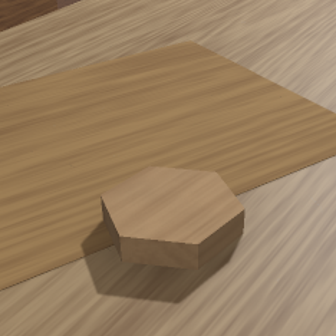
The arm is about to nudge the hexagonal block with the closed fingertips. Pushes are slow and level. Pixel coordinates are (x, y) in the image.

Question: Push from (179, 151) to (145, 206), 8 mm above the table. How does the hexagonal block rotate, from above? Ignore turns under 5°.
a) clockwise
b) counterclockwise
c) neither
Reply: b
